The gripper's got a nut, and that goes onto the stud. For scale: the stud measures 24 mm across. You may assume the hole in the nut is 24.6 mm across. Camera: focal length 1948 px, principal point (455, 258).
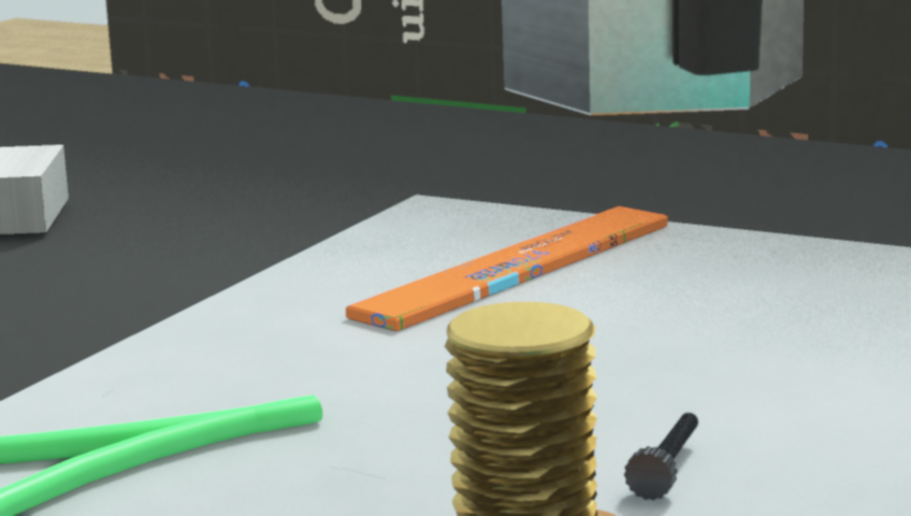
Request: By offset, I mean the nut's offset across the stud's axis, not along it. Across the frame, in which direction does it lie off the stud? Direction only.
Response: right
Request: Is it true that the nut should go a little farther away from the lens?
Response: Yes
